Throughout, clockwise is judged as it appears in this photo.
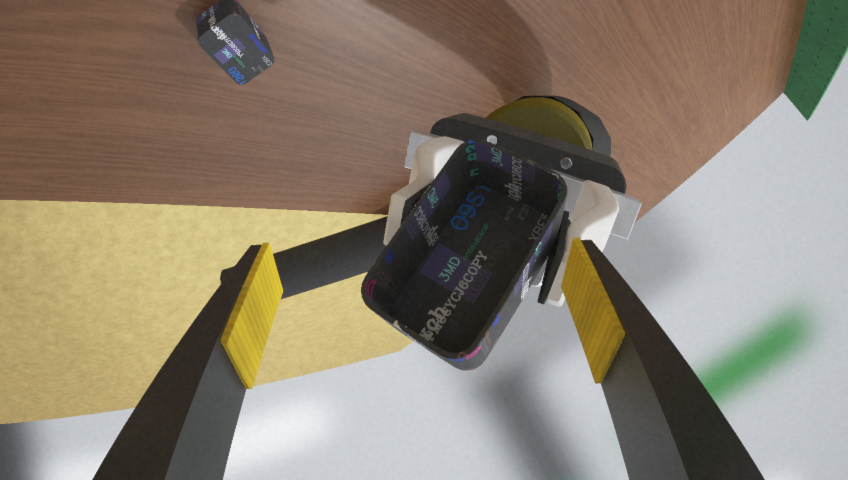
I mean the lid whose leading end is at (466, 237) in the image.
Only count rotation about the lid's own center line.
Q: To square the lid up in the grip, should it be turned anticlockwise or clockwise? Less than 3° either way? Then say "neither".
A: Anticlockwise
